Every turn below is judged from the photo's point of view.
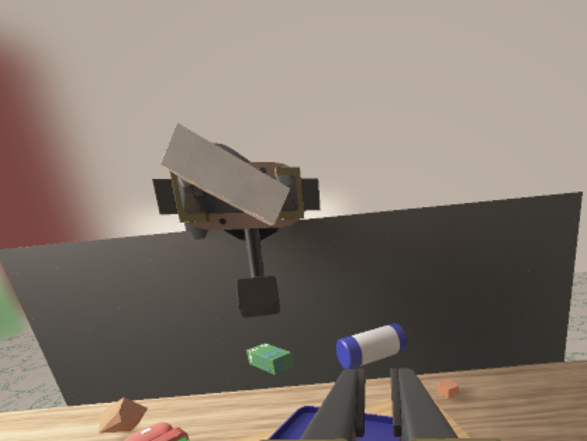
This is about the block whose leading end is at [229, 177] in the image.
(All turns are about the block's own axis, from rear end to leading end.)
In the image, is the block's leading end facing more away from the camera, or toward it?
toward

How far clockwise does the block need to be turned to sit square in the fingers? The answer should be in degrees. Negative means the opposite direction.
-31
